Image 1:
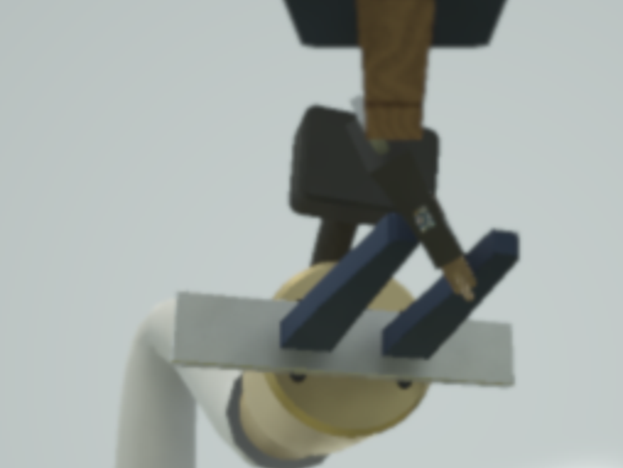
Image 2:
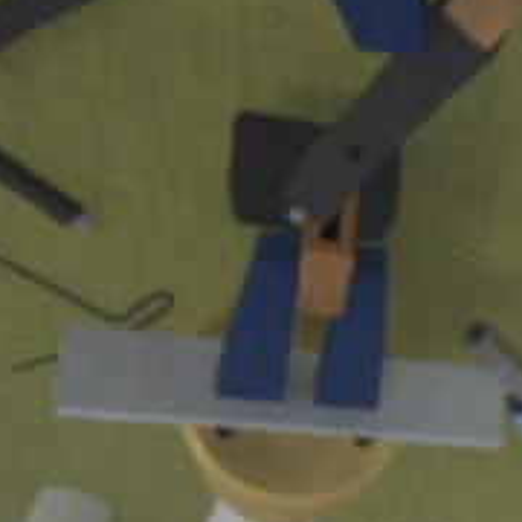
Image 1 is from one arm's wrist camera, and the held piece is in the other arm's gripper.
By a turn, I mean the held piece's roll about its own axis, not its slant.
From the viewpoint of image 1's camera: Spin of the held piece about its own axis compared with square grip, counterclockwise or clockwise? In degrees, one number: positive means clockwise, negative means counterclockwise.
-24

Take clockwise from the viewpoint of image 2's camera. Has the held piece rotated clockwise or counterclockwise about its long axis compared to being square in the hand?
Clockwise

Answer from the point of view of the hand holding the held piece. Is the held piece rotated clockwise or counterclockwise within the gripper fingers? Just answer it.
Clockwise

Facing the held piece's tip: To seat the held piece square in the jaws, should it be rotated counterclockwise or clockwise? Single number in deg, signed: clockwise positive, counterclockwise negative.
24

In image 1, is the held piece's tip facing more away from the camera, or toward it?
Toward
